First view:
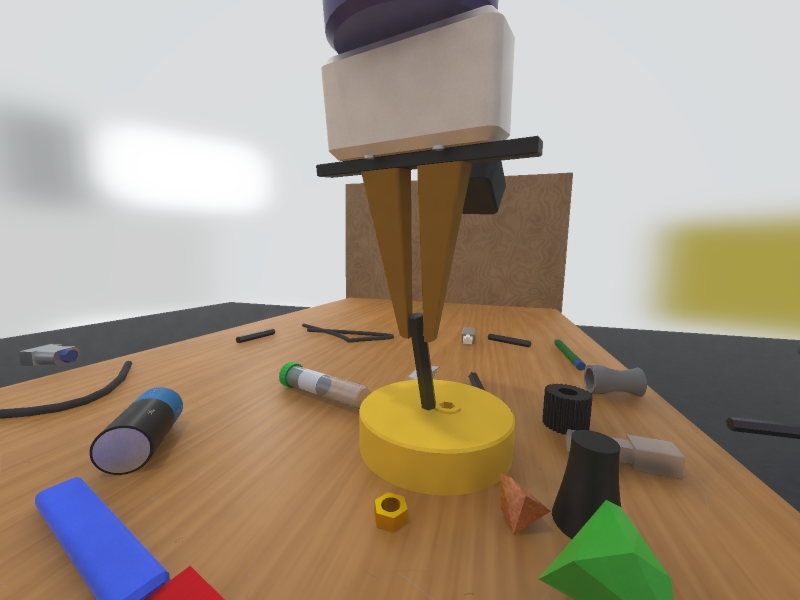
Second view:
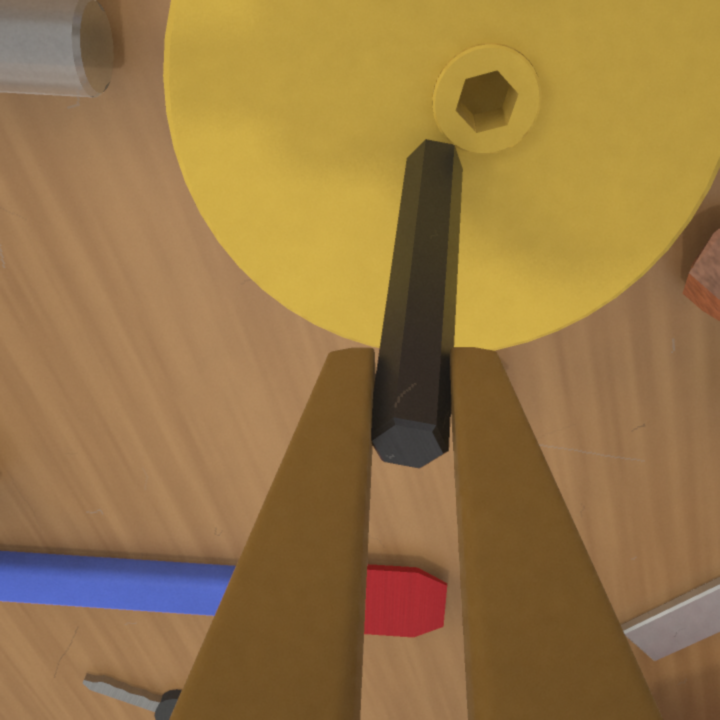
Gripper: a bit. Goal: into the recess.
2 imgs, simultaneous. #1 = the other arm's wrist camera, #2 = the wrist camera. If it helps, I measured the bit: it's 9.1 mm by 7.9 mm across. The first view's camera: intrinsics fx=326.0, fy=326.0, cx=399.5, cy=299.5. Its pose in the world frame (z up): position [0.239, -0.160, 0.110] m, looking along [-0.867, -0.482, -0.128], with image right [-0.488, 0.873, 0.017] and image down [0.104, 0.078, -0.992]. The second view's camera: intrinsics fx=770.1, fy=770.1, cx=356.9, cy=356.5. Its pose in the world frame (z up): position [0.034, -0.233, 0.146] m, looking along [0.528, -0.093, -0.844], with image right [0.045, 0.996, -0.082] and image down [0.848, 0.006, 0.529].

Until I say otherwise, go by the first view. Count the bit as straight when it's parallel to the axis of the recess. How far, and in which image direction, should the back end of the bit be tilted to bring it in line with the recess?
8° to the right

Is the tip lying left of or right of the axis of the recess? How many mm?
left, 11 mm

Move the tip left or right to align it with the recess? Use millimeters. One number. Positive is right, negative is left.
11

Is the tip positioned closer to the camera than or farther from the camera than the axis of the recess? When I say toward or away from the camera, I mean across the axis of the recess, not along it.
closer

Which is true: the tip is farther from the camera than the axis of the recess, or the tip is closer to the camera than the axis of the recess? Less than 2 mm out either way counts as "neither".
closer

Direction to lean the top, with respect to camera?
Away from the camera.

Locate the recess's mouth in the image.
(447, 405)

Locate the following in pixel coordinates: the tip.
(429, 406)

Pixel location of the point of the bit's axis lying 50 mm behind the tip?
(418, 327)

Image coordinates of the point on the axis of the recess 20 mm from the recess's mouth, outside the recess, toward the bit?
(448, 372)

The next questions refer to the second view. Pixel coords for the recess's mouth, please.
(486, 102)

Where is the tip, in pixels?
(434, 161)

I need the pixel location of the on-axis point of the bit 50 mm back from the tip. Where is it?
(412, 398)

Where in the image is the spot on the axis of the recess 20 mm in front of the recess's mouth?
(495, 140)

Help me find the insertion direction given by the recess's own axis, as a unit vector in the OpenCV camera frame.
[0.08, -0.53, 0.84]

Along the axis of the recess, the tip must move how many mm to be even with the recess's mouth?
1 mm

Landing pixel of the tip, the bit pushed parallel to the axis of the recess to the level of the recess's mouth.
(434, 159)

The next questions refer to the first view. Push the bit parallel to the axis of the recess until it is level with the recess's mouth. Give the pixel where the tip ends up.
(429, 407)

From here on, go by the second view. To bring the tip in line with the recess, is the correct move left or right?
right
